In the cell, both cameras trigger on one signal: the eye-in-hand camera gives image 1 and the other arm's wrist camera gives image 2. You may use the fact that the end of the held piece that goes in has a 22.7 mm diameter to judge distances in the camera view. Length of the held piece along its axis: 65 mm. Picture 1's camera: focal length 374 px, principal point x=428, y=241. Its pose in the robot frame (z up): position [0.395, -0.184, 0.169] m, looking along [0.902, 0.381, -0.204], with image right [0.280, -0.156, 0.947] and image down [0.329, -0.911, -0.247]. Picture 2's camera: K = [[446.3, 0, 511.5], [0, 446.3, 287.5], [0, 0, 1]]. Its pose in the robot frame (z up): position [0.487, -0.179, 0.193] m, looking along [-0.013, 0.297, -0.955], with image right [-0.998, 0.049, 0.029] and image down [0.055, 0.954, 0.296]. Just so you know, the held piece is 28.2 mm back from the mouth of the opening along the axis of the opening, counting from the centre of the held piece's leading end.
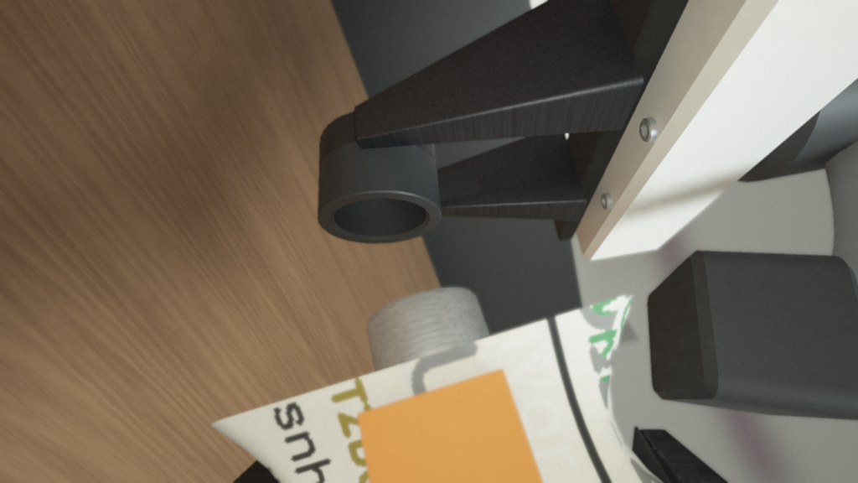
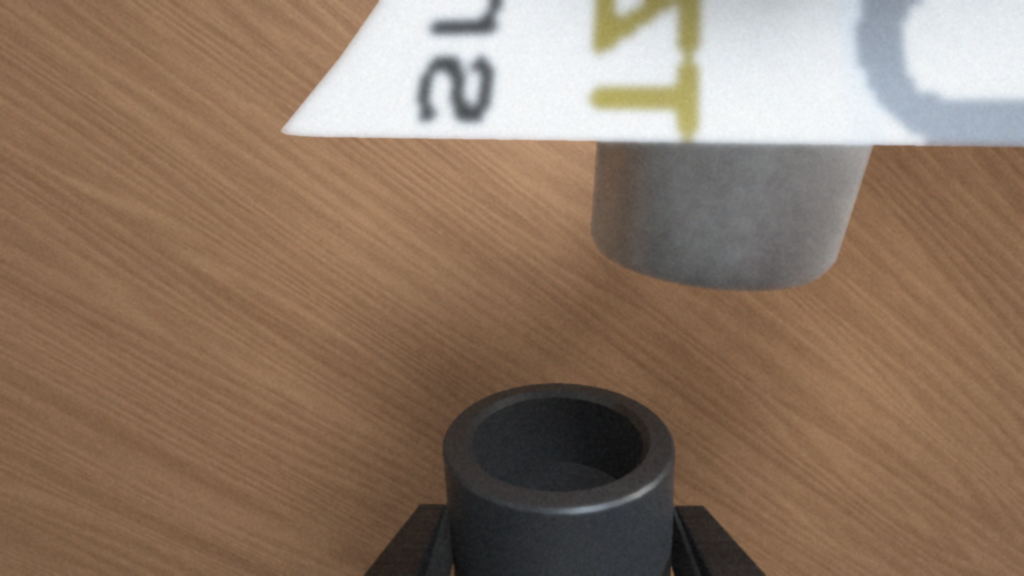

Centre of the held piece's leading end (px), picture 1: x=421, y=310
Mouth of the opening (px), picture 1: x=381, y=221
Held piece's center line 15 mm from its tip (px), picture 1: x=442, y=387
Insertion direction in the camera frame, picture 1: [-0.09, -0.93, 0.36]
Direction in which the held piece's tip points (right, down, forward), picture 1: [-0.27, -0.86, 0.44]
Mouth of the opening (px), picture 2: x=555, y=430
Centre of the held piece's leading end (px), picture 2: x=701, y=246
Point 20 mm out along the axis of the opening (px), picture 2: x=551, y=298
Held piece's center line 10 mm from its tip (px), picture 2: x=719, y=145
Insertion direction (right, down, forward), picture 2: [0.05, 0.97, 0.22]
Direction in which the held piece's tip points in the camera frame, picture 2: [0.00, 0.91, 0.42]
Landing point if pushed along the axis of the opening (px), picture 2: x=690, y=485
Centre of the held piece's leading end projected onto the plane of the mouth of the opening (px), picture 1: x=411, y=187
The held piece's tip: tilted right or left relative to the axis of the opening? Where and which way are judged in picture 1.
Left
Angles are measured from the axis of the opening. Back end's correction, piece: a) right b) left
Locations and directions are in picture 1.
b
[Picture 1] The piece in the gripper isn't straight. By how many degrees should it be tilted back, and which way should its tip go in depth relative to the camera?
6°, tip toward the camera
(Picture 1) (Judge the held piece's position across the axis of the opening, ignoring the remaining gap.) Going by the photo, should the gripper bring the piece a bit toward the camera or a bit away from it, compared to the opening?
A bit away from the camera, 18 mm.
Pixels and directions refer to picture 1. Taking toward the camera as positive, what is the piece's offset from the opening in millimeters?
18 mm
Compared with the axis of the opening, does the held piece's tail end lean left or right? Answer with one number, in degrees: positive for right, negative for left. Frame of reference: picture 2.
5
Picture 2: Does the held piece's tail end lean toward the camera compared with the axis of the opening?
Yes
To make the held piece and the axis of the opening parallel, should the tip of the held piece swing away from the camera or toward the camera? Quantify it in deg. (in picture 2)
Toward, 11°
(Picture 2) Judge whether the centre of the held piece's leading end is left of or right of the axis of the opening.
Right
